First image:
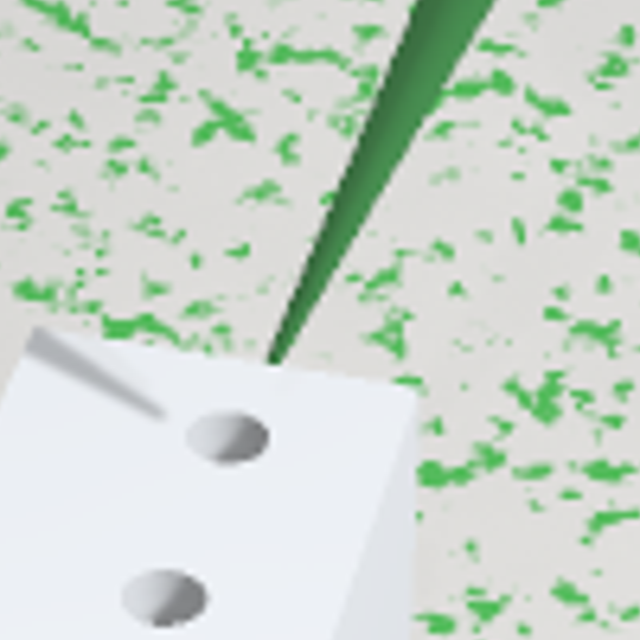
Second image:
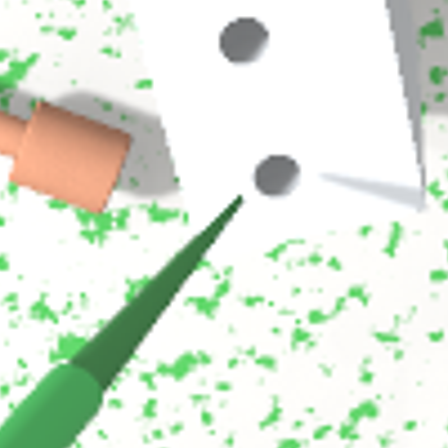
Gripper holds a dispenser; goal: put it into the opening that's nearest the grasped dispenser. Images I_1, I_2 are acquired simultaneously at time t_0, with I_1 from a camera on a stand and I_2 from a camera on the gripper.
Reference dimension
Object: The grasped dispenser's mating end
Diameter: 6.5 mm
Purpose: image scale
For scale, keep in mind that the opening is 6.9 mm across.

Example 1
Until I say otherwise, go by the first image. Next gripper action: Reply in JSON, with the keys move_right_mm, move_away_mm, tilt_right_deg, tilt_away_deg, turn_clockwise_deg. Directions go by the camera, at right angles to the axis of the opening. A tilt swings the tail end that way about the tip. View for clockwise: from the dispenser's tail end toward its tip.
{"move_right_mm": -3.7, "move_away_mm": 3.4, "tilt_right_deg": -19, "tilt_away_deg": 6, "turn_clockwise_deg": 0}
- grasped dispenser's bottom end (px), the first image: (274, 359)
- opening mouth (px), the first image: (227, 437)
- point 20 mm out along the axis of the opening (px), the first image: (229, 240)
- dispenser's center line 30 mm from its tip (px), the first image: (408, 93)
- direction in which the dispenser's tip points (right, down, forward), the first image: [-0.29, 0.70, 0.65]
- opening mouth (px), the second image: (277, 176)
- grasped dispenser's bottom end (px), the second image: (240, 199)
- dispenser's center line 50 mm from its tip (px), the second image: (82, 381)
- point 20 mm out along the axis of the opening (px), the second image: (272, 236)
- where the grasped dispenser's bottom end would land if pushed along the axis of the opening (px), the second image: (243, 168)
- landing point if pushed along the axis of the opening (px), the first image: (272, 464)
